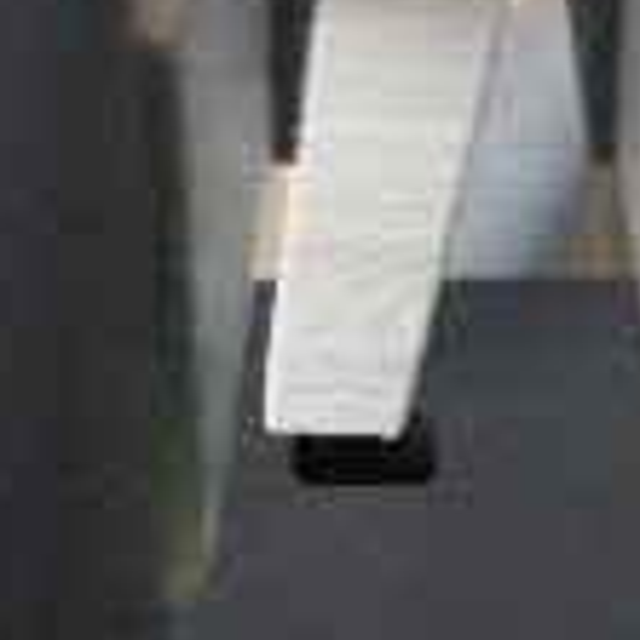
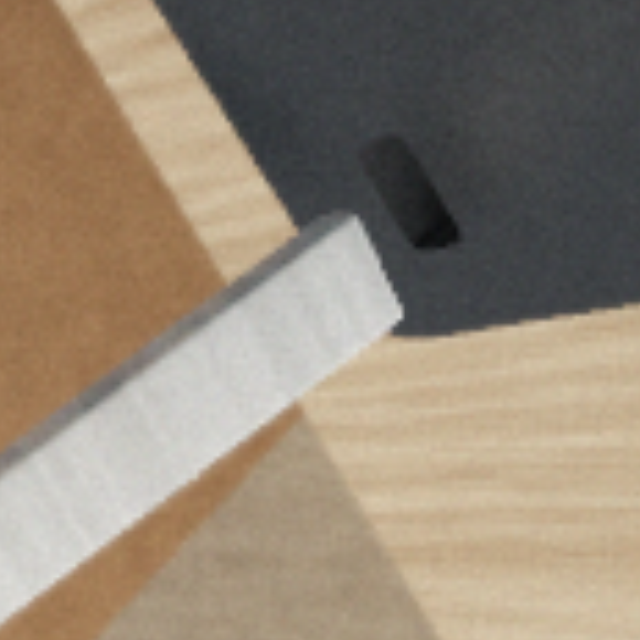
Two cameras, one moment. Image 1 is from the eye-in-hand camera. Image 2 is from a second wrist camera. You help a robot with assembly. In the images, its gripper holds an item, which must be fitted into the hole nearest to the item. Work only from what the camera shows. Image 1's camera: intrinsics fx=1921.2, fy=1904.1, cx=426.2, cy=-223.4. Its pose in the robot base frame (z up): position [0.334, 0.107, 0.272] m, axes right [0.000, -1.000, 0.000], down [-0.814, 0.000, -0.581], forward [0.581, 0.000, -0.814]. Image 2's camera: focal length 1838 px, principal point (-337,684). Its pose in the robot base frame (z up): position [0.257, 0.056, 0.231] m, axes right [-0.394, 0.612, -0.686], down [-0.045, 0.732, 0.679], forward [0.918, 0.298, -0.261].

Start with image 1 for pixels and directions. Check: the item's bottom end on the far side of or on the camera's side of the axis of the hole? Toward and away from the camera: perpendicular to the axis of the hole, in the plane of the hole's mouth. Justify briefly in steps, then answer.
Image 1: tip at (335,402), hole at (365,447)
Image 2: tip at (360,267), hole at (408,194)
Let g be the gap along the axis, d the offset away from image 1's camera, and s the offset to the right in image 1
s ≈ -1.9 mm
In image 1 it looks 3.5 mm out along the axis: 0.28 g + 0.96 d + 0.02 s = 3.5
In image 2 it looks 6.8 mm out along the axis: 0.76 g + 0.62 d - 0.19 s = 6.8
Solving: g = 7.2 mm, d = 1.6 mm
So: Far side
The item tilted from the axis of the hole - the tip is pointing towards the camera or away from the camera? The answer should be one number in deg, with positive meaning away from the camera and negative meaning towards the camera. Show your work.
Tip at (335,402)
30 mm back along its center line: (371,205)
If it were straight, that would be at (317,256)
The difference has a component of 46.3 px away from the camera
At about 14.58 px/mm, that's 46.3 / 14.58 = 3.2 mm
Its rear end leans asin(3.2 / 30) = 6° that way, so its tip points towards the camera
So: -6
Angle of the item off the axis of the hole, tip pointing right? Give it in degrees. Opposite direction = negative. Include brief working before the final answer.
Tip at (335,402)
30 mm back along its center line: (371,205)
If it were straight, that would be at (317,256)
The difference has a component of 59.5 px right
At about 15.51 px/mm, that's 59.5 / 15.51 = 3.8 mm
Its rear end leans asin(3.8 / 30) = 7° that way, so its tip points left
So: -7
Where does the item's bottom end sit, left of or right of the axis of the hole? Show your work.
Tip at (335,402), hole at (365,447)
Gap along the axis ≈ 7.1 mm
Pushed straight in, it lands at (338,430)
Its miss has a component of 24.4 px left
Scale that way ≈ 12.62 px/mm
Offset = 24.4 / 12.62 = 1.9 mm
So: Left
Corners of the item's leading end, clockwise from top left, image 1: (266,368), (405,374), (405,436), (263,430)
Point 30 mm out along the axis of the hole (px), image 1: (353,315)
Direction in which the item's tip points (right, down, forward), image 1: [-0.11, 0.67, 0.73]
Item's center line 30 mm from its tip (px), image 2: (99,462)
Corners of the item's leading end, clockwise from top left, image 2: (315,216), (353,209), (406,319), (367,323)
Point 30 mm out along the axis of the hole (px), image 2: (196,417)
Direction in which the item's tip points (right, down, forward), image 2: [0.79, -0.58, 0.18]
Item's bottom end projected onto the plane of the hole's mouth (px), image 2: (408,217)
